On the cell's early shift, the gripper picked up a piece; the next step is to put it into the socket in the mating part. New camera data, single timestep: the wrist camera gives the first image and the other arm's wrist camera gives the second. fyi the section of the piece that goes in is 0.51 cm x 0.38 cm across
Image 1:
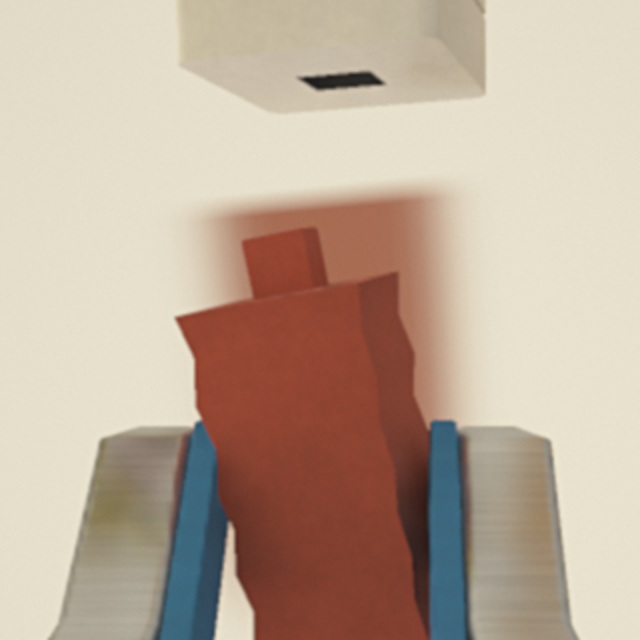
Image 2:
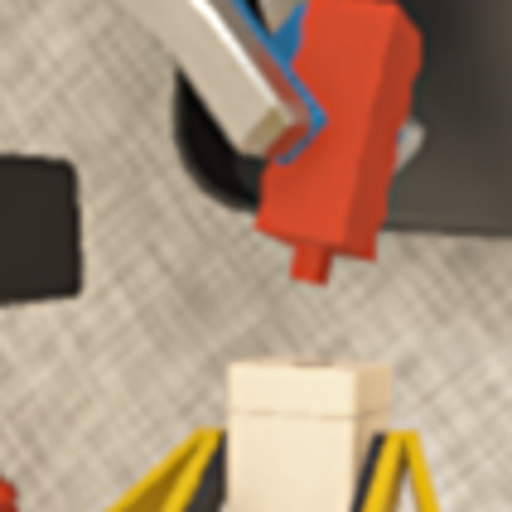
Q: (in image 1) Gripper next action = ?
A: Swing the piece's back end 10 degrees left and 4 degrees toward the camera, pivoting on its leading end. Shift the piece 5 mm right and 3 mm toward the camera. Then slide it straight in.
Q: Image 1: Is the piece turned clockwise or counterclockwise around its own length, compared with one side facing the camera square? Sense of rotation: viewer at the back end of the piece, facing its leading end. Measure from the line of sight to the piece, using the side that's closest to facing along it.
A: Counterclockwise
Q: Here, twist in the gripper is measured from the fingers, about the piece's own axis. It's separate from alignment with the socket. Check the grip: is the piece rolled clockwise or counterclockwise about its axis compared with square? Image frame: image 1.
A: Counterclockwise
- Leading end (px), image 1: [279, 233]
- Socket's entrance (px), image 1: [342, 81]
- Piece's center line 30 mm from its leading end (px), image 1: [354, 588]
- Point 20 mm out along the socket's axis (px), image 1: [348, 349]
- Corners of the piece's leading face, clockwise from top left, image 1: [240, 240], [301, 227], [317, 226], [258, 238]
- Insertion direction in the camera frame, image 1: [-0.01, -0.99, -0.13]
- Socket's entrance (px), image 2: [313, 363]
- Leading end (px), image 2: [308, 282]
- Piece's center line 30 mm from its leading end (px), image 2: [358, 59]
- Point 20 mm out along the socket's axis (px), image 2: [319, 212]
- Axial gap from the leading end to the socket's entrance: 11 mm
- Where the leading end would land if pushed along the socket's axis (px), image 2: [304, 366]
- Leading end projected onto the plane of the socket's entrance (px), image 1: [275, 89]
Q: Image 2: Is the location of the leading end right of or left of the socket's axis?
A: Left
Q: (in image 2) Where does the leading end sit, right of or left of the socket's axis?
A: Left
